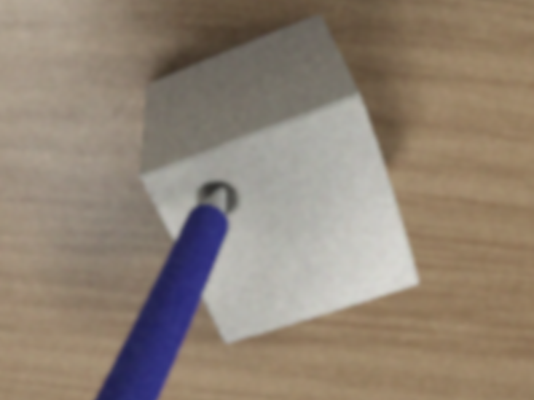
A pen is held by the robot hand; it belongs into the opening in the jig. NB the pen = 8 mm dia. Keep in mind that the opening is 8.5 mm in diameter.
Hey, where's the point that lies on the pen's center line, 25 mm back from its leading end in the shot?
(190,261)
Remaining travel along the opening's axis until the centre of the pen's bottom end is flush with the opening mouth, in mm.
2 mm
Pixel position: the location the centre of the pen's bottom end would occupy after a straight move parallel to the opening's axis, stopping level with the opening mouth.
(221,183)
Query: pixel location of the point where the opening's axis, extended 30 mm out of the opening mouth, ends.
(221,297)
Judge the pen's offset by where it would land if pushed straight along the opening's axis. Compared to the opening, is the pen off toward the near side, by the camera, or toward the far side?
Toward the near side, 4 mm.
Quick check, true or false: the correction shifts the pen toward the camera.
False
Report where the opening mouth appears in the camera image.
(216,200)
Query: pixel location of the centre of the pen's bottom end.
(222,189)
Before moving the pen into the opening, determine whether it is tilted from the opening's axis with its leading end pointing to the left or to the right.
Right
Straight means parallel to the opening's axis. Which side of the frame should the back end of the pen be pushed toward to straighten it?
Right
